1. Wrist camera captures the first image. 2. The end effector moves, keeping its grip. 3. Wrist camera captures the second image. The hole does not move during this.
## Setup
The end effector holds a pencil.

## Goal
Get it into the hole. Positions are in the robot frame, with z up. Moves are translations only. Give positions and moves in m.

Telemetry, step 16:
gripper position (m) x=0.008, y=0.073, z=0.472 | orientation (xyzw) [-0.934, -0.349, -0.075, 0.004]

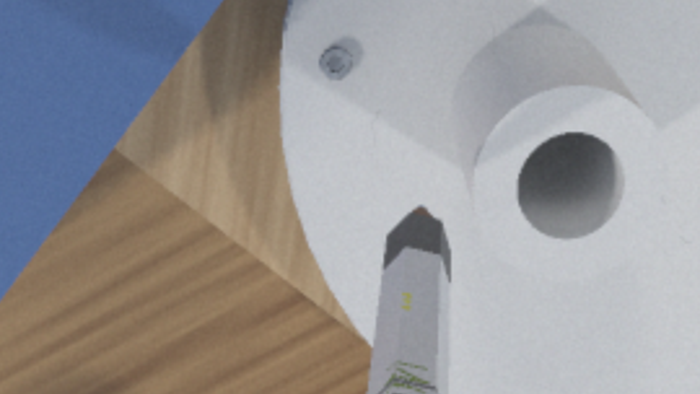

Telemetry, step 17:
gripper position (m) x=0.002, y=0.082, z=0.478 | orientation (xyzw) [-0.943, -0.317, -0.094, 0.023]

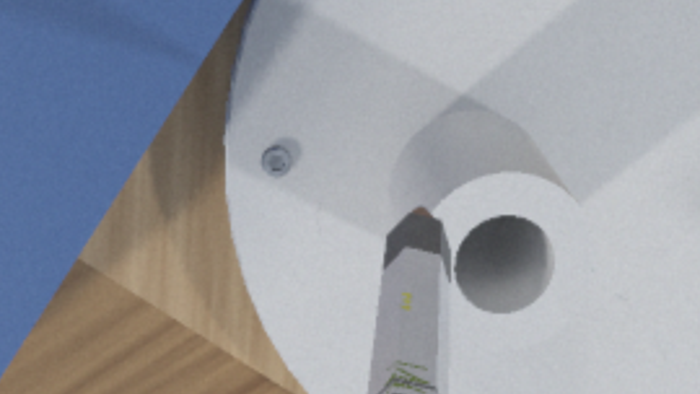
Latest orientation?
[-0.943, -0.317, -0.094, 0.023]
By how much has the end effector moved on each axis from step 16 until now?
x=-0.006, y=0.009, z=0.006
